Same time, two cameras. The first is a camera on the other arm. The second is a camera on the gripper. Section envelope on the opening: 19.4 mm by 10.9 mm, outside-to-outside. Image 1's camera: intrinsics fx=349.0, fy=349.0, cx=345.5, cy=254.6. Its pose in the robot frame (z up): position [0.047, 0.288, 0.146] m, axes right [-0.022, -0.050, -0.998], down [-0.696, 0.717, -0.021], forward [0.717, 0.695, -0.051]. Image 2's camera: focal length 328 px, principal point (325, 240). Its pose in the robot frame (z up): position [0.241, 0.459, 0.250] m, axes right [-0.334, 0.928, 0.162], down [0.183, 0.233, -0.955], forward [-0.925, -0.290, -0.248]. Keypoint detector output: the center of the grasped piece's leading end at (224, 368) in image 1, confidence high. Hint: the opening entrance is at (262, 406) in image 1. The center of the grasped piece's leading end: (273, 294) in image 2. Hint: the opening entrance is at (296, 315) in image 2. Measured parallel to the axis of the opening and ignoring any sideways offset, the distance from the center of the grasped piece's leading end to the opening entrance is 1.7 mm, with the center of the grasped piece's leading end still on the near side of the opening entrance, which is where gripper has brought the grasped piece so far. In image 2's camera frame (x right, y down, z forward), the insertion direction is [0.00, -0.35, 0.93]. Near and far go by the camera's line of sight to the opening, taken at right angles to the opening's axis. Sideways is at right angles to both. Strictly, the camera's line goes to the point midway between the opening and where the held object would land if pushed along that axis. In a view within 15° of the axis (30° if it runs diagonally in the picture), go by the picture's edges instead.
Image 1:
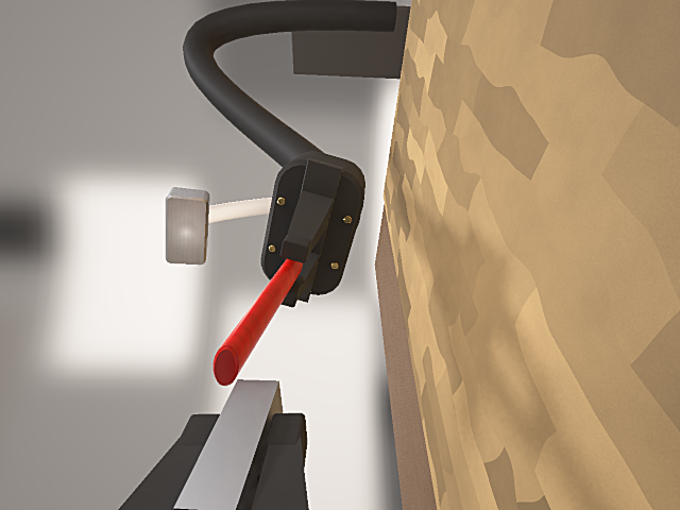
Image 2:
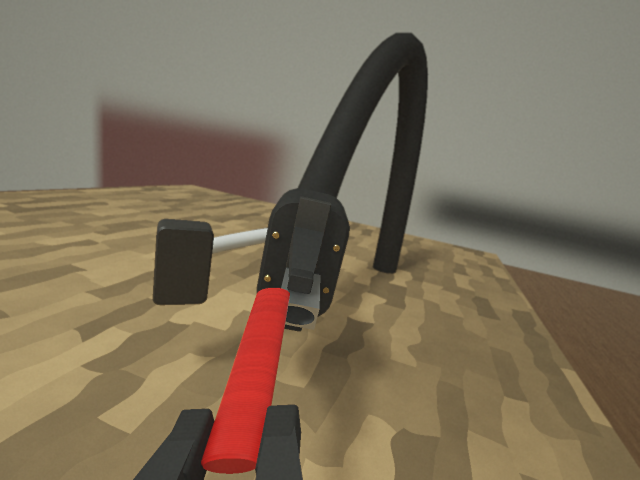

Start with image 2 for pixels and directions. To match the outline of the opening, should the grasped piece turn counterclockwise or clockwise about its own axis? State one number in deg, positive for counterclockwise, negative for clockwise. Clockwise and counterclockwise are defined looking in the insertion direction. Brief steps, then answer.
Across its tip, its midline runs from (258, 294) to (288, 293)
Matched to the opening, that would run from (258, 291) to (287, 296)
So it's rolled about 16° counterclockwise
=> -16
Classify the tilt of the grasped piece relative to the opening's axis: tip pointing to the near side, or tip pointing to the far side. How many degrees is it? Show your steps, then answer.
If it were straight, the grasped piece would be seen about 31° from end-on
It's seen about 35° from end-on
Its tail end leans 35 - 31 = 4° to the far side, so its tip points to the near side
=> 4° to the near side
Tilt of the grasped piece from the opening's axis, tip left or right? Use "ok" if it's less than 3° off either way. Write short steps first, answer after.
Tip at (273, 294)
50 mm back along its center line: (254, 371)
If it were straight, that would be at (253, 364)
The difference has a component of 2.2 px right
At about 2.78 px/mm, that's 2.2 / 2.78 = 0.8 mm
Its tail end leans asin(0.8 / 50) = 1° that way, so its tip points left
=> ok
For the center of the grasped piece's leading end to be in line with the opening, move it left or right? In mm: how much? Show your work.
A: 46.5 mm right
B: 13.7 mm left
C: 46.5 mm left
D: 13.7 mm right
Tip at (273, 294), opening at (296, 315)
Gap along the axis ≈ 1.7 mm
Pushed straight in, it lands at (273, 292)
Its miss has a component of 26.7 px left
Scale that way ≈ 1.95 px/mm
Offset = 26.7 / 1.95 = 13.7 mm
=> D
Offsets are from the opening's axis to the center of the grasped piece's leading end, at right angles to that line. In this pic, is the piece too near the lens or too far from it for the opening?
Too near
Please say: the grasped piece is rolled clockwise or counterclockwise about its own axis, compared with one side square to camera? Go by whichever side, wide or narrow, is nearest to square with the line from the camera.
Counterclockwise
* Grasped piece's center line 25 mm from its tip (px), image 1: (254, 324)
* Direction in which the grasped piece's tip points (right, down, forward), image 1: [-0.13, 0.37, -0.92]
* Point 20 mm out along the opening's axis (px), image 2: (292, 340)
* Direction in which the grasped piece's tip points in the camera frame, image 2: [0.00, -0.42, 0.91]
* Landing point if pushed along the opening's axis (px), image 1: (222, 371)
